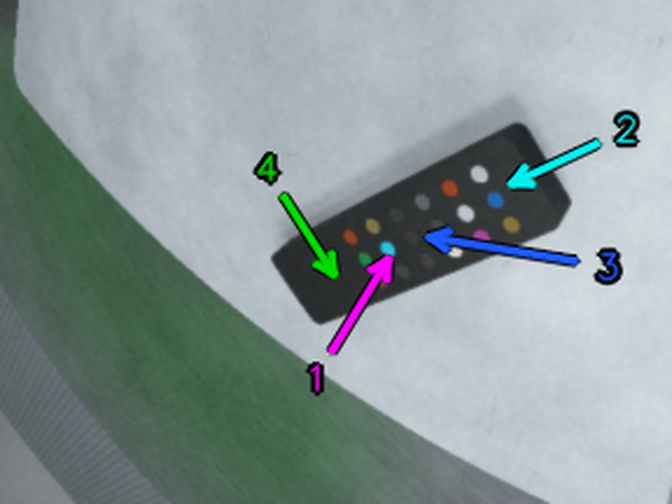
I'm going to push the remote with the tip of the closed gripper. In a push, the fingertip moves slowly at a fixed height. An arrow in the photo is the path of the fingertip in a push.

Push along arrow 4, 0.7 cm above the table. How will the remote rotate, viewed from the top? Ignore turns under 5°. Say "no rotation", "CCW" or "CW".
CCW
